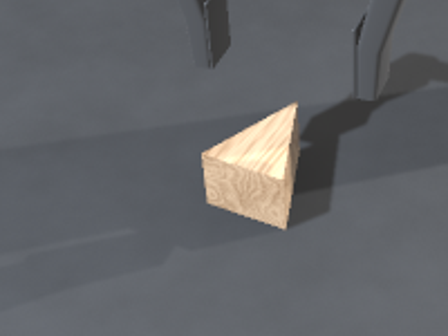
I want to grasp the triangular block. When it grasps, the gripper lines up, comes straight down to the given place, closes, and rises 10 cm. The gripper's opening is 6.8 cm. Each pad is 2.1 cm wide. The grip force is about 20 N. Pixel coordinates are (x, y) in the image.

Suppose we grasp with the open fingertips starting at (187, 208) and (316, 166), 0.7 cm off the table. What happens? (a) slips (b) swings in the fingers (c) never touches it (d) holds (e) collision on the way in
d
